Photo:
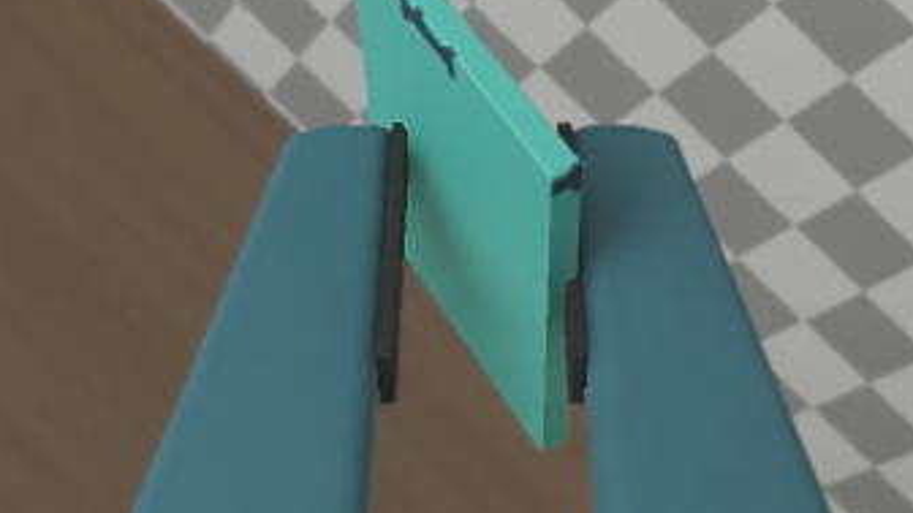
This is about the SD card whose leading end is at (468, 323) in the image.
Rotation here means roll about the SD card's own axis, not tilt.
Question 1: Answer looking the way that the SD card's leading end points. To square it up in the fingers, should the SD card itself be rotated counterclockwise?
No

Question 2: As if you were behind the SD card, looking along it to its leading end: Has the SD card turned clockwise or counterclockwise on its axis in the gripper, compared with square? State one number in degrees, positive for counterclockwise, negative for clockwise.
31.0
